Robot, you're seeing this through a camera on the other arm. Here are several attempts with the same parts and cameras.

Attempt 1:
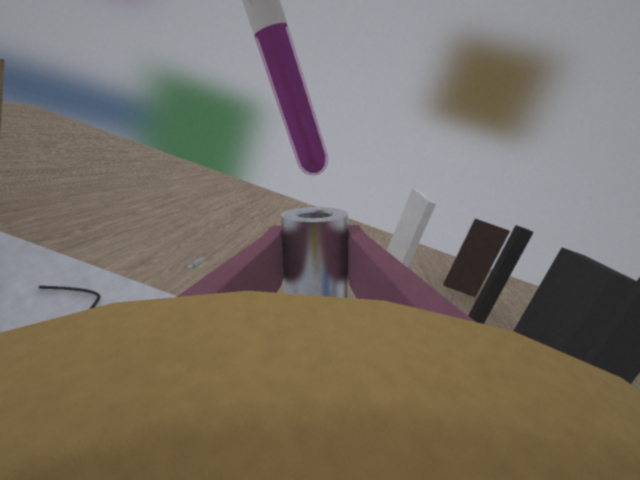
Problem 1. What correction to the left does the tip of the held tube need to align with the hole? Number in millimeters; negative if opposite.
1.4

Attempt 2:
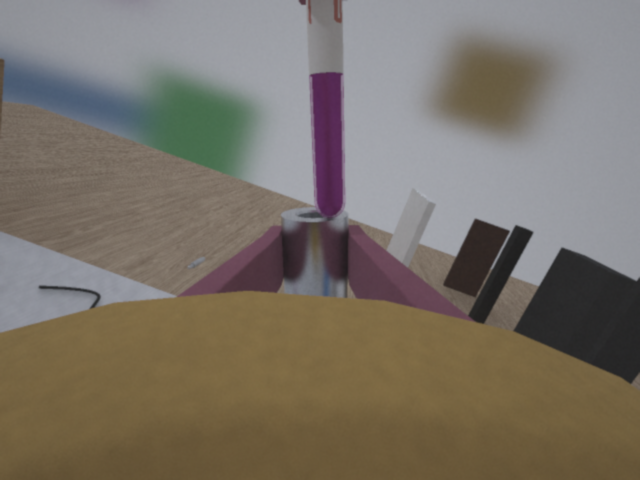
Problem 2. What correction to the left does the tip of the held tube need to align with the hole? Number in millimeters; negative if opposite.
6.4

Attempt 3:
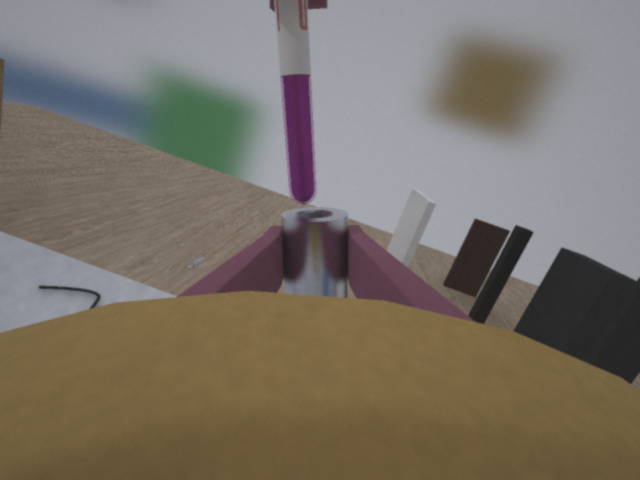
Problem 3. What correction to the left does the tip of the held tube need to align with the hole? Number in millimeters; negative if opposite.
-4.6

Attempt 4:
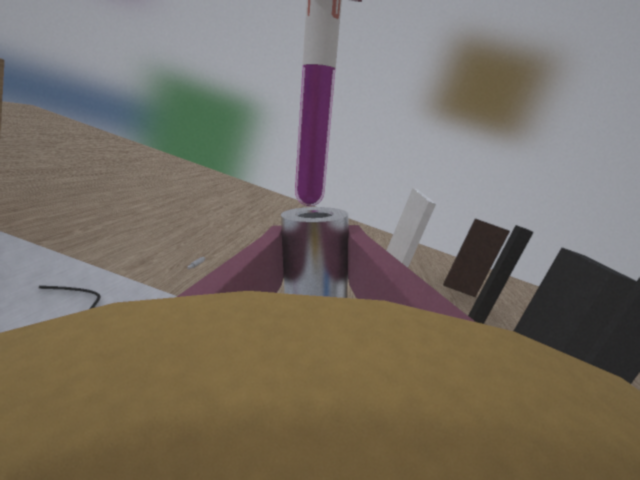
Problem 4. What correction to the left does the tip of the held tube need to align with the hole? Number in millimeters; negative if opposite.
-2.4

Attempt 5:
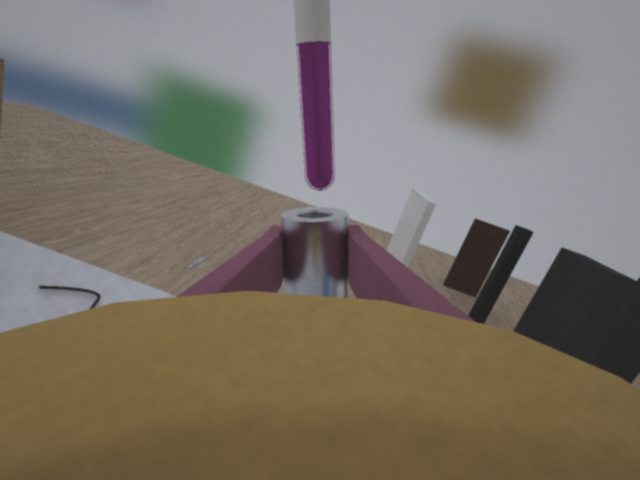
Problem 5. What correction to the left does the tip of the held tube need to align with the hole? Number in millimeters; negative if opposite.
2.6

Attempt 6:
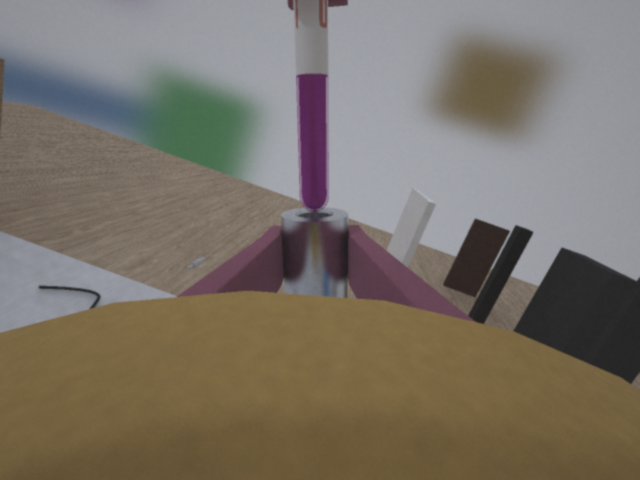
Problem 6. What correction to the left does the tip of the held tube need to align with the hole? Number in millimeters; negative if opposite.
0.0

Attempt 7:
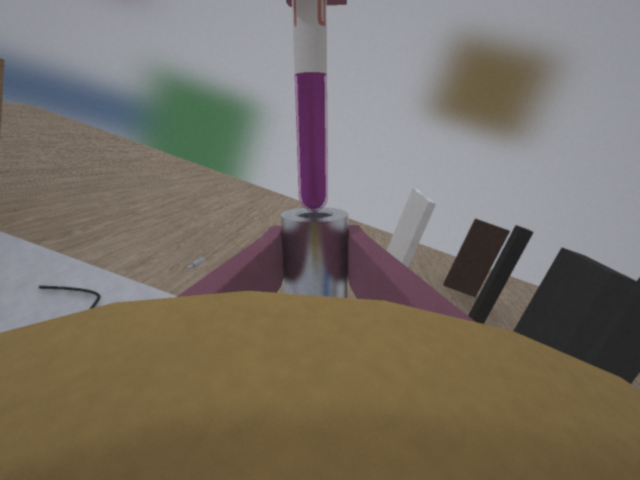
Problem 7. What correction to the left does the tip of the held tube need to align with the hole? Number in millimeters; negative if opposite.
-0.4

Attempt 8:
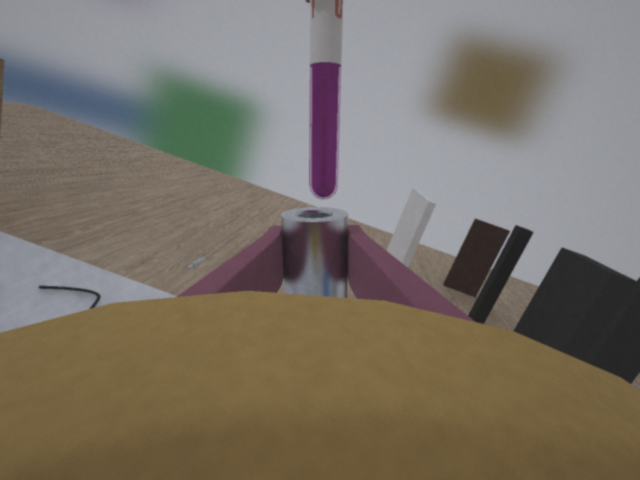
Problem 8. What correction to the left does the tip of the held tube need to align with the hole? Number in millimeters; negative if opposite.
3.7
